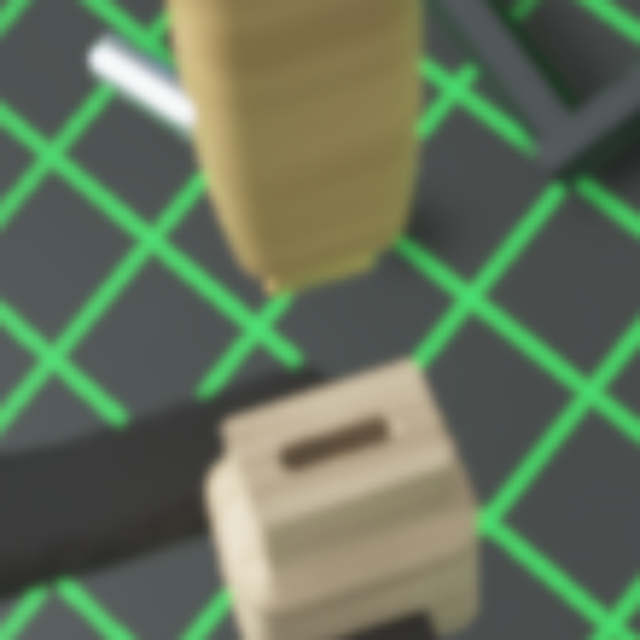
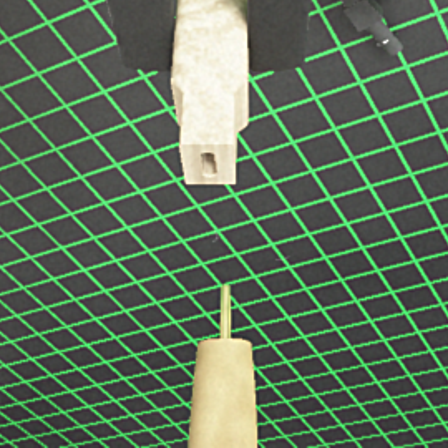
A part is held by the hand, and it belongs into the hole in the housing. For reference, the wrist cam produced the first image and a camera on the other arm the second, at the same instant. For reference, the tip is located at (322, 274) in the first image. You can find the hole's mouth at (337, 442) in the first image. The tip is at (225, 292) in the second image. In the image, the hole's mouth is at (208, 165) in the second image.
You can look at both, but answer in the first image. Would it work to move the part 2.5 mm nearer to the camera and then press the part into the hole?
Yes. It's already straight, so go ahead.
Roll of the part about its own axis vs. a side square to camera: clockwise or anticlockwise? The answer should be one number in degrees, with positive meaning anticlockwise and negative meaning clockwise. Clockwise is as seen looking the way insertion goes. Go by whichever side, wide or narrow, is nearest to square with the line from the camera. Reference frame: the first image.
13
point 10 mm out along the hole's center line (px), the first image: (330, 365)
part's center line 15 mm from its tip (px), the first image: (307, 127)
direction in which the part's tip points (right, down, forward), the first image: [0.03, 0.55, 0.83]
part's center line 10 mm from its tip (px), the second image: (224, 386)
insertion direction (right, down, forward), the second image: [0.00, -0.83, 0.56]
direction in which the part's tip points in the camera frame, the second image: [-0.01, -0.83, 0.56]
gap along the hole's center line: 15.5 mm
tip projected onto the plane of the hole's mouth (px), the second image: (228, 167)
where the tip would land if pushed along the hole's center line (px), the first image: (334, 399)
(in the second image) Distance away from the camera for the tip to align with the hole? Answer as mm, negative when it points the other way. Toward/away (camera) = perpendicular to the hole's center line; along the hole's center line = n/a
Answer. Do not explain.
-0.5
